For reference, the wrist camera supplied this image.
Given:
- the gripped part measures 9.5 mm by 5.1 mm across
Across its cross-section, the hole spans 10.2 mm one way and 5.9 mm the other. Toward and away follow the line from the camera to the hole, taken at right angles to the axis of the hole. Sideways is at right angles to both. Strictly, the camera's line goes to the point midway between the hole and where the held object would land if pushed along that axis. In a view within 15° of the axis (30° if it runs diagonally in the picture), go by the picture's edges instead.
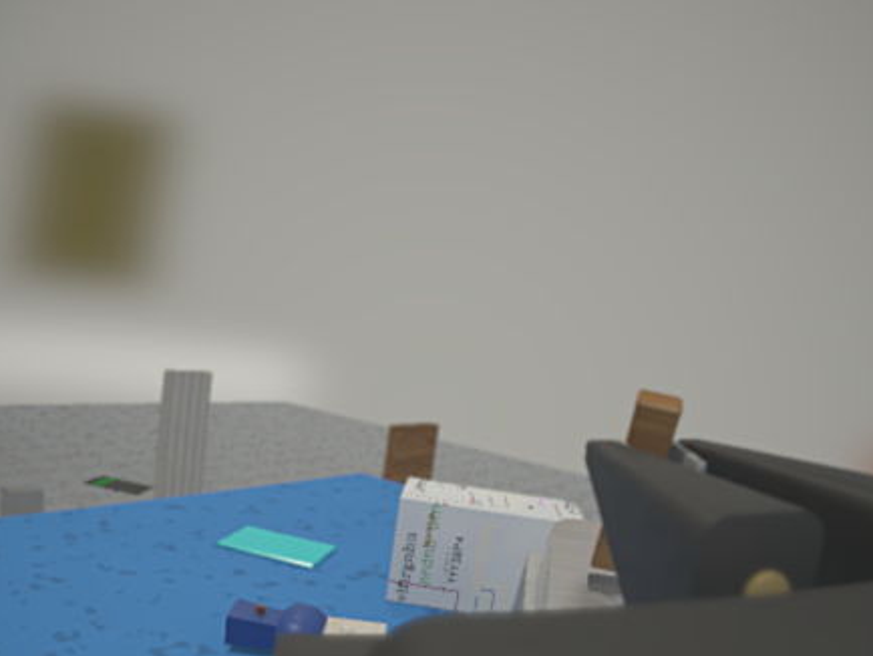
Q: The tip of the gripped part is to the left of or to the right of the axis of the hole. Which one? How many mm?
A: 1.4 mm left

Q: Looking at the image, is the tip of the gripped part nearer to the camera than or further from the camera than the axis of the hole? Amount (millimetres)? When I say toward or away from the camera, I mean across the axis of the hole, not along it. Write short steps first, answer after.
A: Tip at [608, 564], hole at [606, 583]
Gap along the axis ≈ 5.4 mm
Pushed straight in, it lands at [603, 577]
Its miss has a component of 4.7 px further from the camera
Scale that way ≈ 2.99 px/mm
Offset = 4.7 / 2.99 = 1.6 mm
Answer: 1.6 mm further

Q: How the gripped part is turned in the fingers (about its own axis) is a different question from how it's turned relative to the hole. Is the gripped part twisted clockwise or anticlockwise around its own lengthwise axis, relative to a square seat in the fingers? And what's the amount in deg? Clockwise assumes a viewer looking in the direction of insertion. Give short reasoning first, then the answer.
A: Across its tip, its midline runs from [592, 561] to [624, 568]
Square in the fingers, that would run from [593, 565] to [624, 563]
So it's rolled about 20° clockwise
Answer: 20° clockwise

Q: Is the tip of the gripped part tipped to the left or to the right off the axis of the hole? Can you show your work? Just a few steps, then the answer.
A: Tip at [608, 564]
50 mm back along its center line: [656, 412]
If it were straight, that would be at [667, 414]
The difference has a component of 10.4 px to the left
At about 4.82 px/mm, that's 10.4 / 4.82 = 2.2 mm
Its tail end leans asin(2.2 / 50) = 3° that way, so its tip points to the right
Answer: right
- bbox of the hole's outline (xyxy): [587, 572, 626, 595]
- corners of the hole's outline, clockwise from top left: [587, 572], [625, 577], [626, 595], [587, 590]
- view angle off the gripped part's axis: 40°
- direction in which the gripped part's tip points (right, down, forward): [-0.03, 0.76, 0.65]
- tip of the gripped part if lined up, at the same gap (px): [612, 571]
